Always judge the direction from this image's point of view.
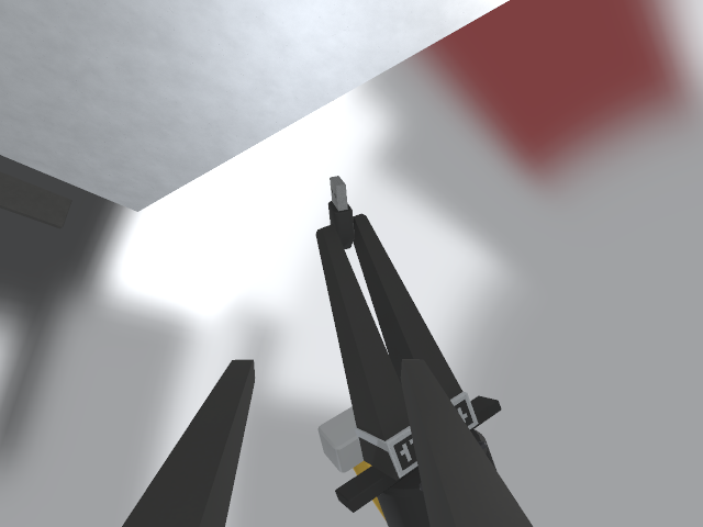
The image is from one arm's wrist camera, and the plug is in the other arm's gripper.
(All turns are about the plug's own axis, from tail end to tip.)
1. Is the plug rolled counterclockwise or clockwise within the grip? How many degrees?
Clockwise, 18°

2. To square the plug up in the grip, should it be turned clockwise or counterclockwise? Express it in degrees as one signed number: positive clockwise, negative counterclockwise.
-18
